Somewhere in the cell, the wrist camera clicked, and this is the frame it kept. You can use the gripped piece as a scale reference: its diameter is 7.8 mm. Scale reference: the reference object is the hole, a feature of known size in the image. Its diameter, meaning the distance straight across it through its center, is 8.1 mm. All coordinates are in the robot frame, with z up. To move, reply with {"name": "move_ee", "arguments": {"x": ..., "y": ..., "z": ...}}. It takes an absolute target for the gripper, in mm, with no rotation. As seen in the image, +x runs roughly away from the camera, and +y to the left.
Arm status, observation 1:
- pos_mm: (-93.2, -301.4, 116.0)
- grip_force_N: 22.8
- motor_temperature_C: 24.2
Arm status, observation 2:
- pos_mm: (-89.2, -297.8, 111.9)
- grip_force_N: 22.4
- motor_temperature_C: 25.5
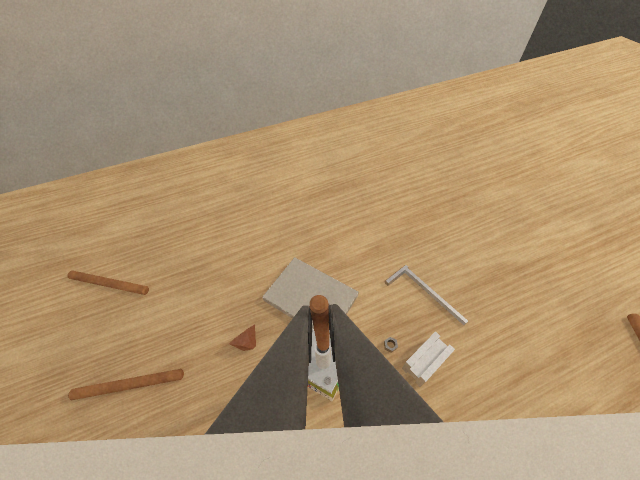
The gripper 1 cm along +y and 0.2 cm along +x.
{"name": "move_ee", "arguments": {"x": -87.2, "y": -287.8, "z": 111.9}}
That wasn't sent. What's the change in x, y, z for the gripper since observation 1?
(4.0, 3.6, -4.1)
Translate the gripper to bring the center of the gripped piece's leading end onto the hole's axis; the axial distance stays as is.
{"name": "move_ee", "arguments": {"x": -88.3, "y": -297.4, "z": 111.9}}
